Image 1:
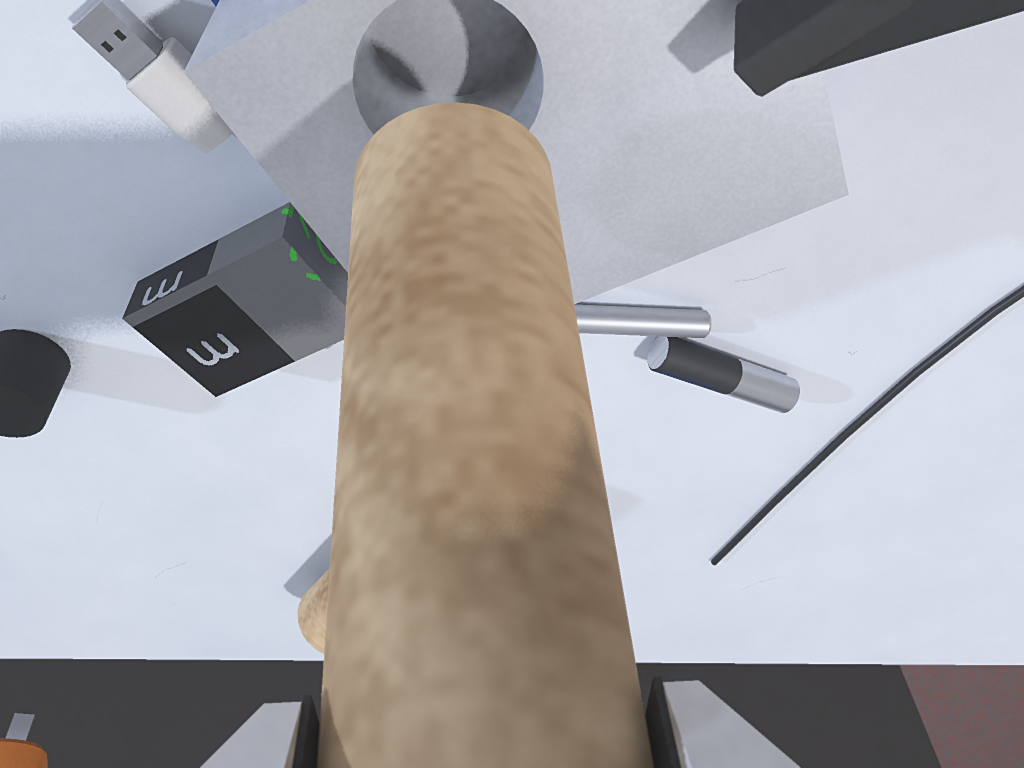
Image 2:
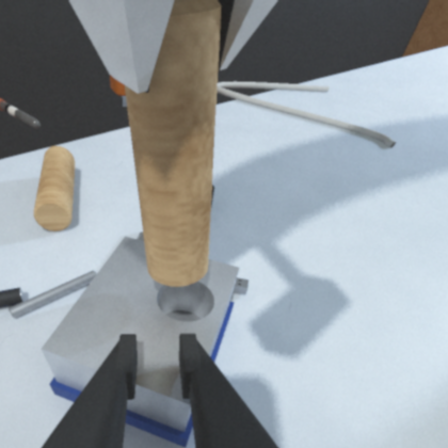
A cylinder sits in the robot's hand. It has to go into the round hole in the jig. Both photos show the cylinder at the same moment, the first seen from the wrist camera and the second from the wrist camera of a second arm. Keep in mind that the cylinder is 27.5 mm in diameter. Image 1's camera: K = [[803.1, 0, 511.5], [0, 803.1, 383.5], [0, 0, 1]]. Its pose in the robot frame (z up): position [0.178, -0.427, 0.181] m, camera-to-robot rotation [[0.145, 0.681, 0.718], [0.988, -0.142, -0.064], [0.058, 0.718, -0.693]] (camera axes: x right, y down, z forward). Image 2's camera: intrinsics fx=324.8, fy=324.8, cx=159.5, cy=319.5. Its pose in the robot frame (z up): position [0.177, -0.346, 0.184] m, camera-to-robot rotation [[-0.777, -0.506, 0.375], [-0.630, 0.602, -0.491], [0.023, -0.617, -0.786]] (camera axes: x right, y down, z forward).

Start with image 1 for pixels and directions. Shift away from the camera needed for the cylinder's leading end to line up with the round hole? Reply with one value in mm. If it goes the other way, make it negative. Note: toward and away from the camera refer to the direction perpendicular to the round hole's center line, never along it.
-6.5
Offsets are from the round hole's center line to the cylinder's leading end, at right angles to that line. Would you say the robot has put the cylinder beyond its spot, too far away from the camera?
Yes
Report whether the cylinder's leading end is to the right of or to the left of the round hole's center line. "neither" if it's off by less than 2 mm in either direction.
neither
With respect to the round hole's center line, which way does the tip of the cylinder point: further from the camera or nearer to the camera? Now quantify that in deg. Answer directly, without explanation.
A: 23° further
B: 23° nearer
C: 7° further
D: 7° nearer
D
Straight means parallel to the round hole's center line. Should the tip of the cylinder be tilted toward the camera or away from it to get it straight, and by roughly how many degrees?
Away from the camera, 7°
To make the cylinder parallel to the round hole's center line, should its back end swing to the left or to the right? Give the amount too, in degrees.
1° left
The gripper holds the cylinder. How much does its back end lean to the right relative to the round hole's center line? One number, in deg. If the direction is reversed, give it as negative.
1
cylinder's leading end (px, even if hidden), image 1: (453, 180)
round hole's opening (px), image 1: (449, 87)
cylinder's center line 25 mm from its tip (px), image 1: (461, 311)
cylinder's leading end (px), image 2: (177, 269)
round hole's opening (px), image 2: (185, 298)
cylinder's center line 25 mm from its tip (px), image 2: (175, 220)
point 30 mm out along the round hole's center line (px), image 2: (191, 250)
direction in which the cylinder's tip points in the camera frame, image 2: [0.07, 0.67, 0.74]
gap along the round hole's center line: 14.9 mm
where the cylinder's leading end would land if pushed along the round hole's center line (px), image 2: (175, 291)
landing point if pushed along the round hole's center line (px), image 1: (453, 128)
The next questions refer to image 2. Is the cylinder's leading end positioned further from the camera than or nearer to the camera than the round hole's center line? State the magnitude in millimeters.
4.1 mm further
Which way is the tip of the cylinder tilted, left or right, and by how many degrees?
Right, 6 degrees
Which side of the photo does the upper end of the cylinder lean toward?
The left.
